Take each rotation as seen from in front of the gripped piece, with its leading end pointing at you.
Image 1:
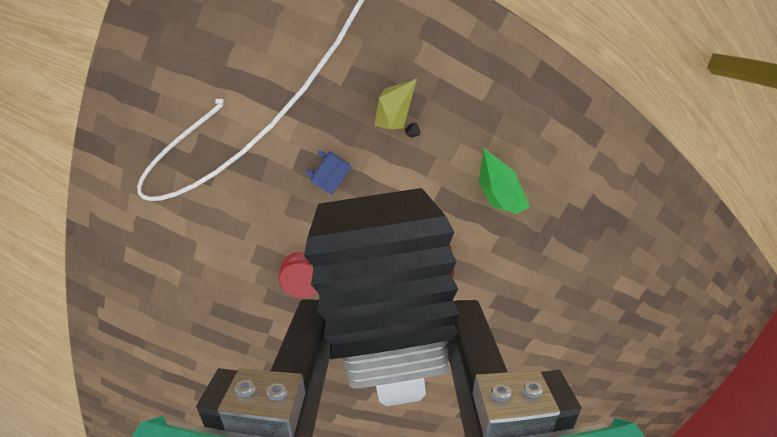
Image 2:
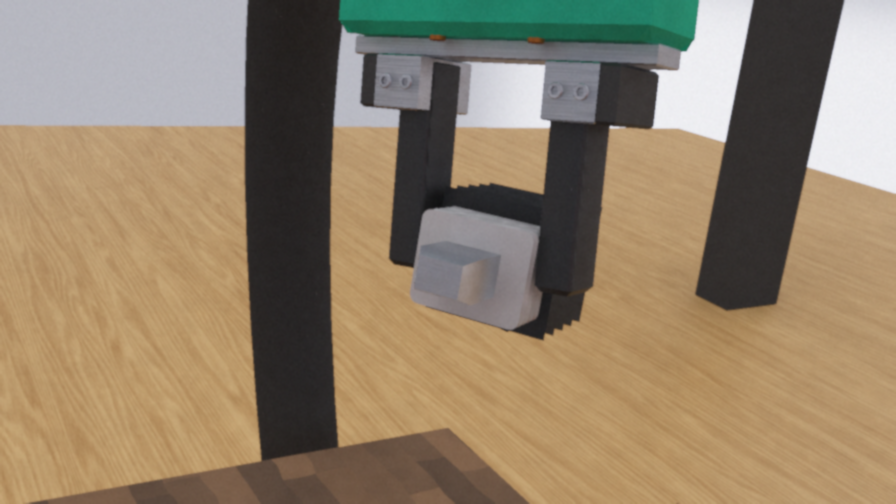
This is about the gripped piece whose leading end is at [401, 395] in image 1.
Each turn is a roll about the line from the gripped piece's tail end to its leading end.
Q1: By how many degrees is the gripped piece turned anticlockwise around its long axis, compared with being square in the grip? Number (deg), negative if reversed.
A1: -6
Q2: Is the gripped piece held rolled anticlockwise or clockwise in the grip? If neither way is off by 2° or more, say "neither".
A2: Clockwise
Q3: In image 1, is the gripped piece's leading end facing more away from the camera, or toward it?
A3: Away
